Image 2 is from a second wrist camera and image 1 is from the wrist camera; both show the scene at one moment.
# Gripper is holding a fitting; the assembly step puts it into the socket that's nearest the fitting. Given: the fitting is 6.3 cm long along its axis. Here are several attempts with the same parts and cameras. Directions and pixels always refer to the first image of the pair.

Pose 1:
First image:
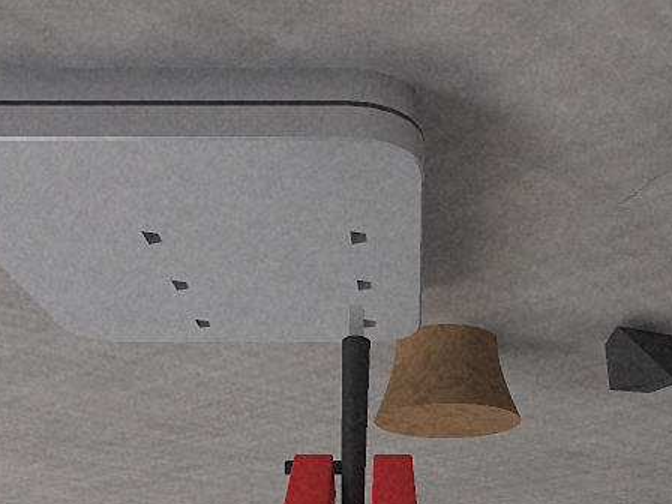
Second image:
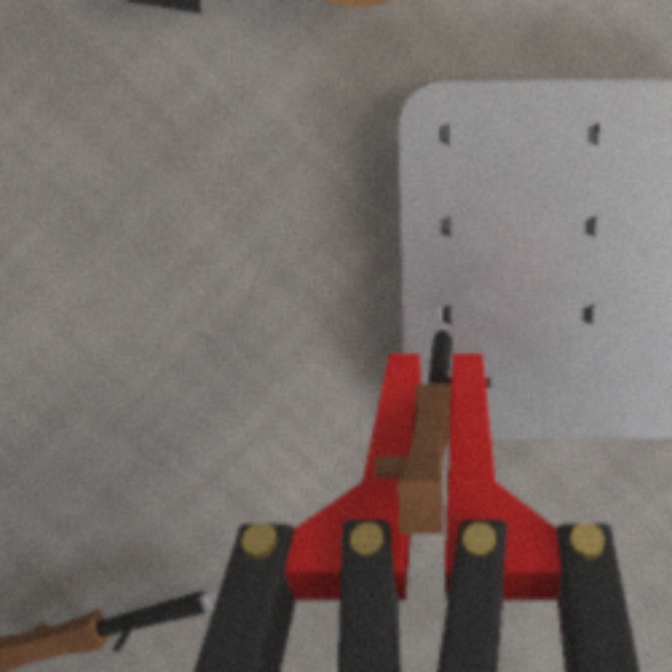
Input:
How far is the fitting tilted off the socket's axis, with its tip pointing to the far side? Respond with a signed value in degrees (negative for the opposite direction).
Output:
0

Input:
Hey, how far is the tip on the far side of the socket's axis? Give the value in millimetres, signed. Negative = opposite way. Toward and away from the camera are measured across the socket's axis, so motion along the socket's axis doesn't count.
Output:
0

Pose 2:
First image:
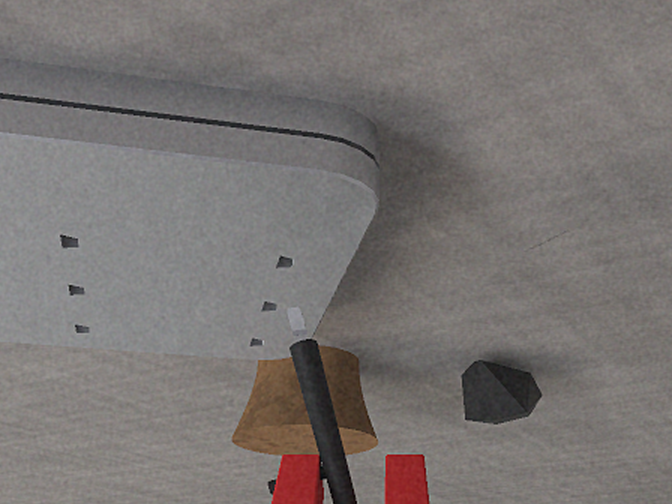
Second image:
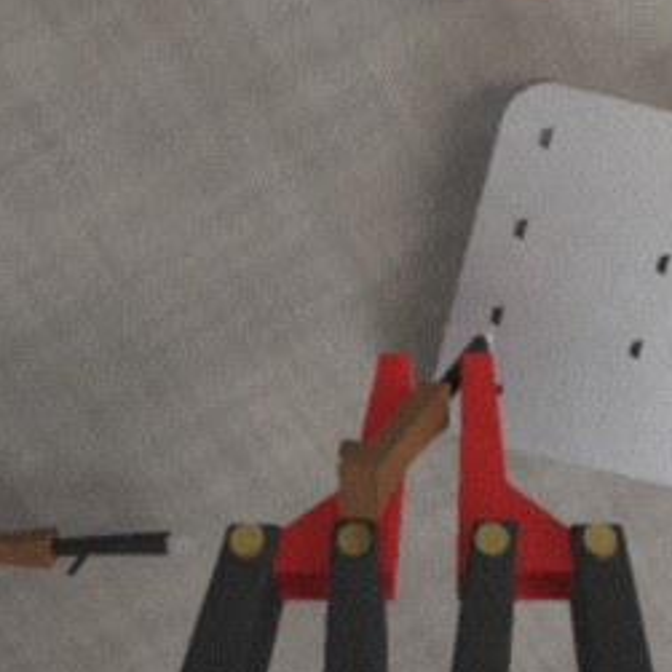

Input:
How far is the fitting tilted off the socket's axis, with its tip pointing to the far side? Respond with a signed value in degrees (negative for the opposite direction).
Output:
0

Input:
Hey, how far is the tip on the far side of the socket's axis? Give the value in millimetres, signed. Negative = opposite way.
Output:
-2

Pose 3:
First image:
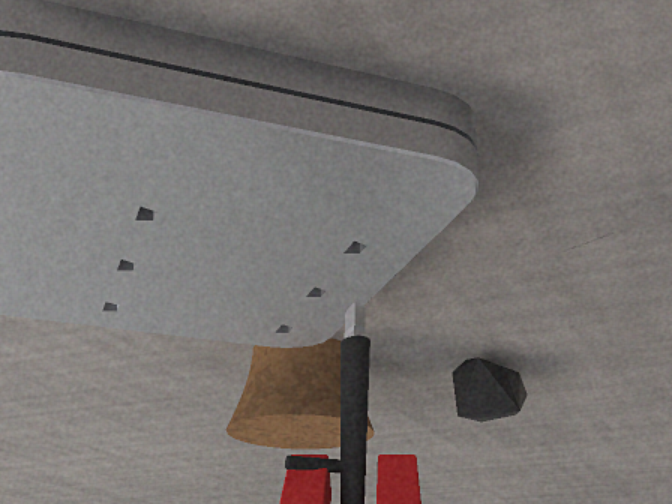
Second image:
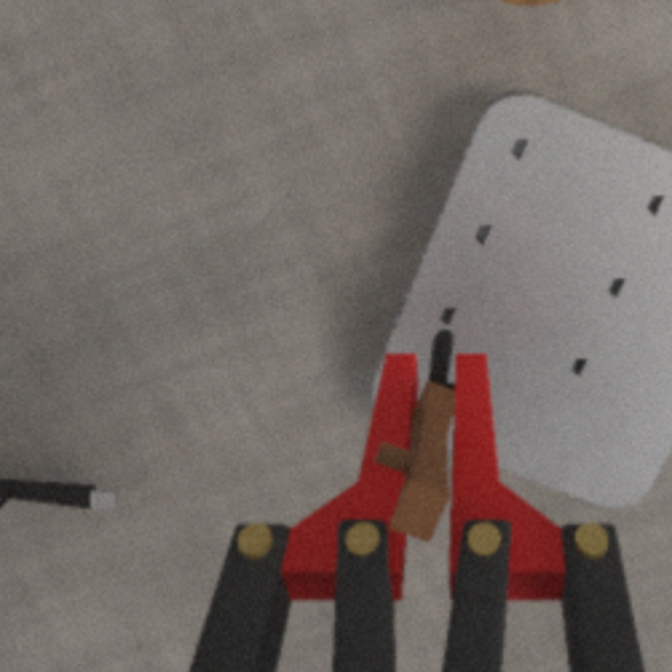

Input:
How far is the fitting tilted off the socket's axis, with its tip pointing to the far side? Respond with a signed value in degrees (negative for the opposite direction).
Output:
0

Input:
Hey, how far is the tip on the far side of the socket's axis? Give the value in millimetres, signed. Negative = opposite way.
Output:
0
